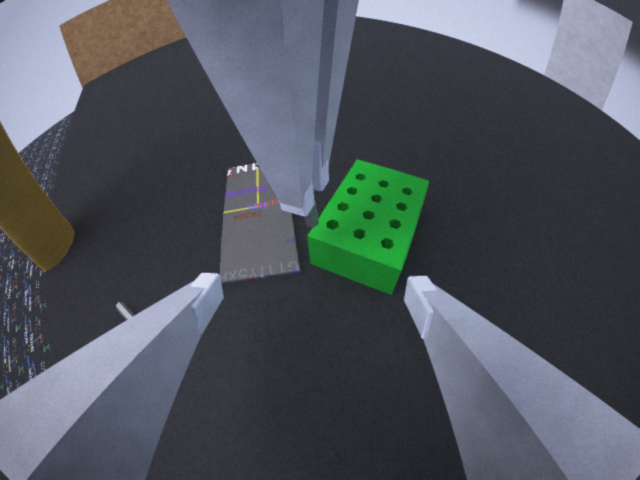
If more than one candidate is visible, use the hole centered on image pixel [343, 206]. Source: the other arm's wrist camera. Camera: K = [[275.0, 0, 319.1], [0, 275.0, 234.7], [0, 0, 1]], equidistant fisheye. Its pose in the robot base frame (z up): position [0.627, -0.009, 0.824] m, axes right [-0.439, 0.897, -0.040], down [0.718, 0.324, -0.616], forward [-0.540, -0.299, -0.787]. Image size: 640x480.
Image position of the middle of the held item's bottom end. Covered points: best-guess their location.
(312, 222)
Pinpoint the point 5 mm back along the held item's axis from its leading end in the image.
(311, 216)
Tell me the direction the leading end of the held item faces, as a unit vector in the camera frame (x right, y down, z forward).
[0.12, 0.58, 0.80]
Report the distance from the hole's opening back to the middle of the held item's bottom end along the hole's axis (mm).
13.5
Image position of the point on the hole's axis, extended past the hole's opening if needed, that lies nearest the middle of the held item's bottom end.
(343, 189)
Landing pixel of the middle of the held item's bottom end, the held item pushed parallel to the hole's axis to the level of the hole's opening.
(314, 239)
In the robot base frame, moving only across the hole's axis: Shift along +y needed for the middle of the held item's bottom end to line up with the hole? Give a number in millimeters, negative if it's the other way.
4.4
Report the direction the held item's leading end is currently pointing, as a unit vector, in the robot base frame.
[-0.06, 0.05, -1.00]
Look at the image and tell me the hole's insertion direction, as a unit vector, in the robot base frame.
[0.00, 0.00, -1.00]
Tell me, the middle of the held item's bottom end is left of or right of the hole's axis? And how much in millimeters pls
16.1 mm left
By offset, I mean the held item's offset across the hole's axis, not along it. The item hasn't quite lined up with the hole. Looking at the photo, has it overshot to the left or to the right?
It has overshot to the left.
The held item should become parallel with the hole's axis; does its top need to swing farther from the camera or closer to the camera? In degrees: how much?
2.0 degrees farther
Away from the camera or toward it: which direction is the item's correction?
Away from the camera.
